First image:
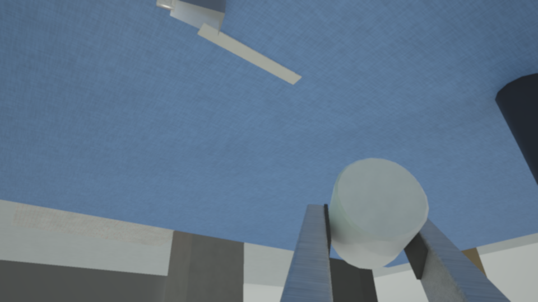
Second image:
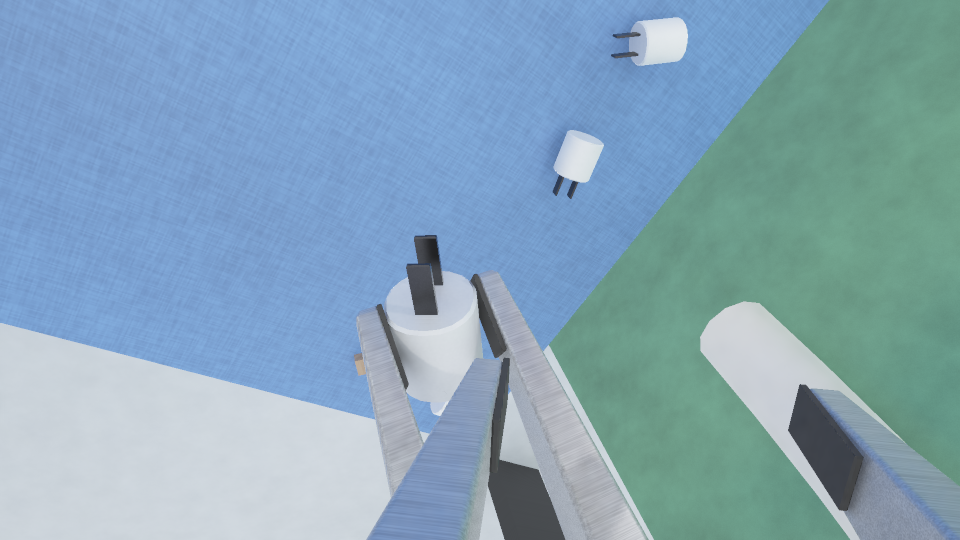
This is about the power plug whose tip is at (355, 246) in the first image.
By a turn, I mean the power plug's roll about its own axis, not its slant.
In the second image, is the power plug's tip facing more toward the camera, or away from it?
Toward
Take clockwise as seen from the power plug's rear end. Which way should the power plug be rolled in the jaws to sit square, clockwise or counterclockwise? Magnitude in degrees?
Clockwise, 27 degrees
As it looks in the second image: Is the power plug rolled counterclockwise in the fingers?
No
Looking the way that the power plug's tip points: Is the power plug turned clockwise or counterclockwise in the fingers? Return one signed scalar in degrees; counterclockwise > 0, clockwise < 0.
+27
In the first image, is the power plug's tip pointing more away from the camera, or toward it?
Away
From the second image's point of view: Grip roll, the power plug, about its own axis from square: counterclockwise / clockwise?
Clockwise
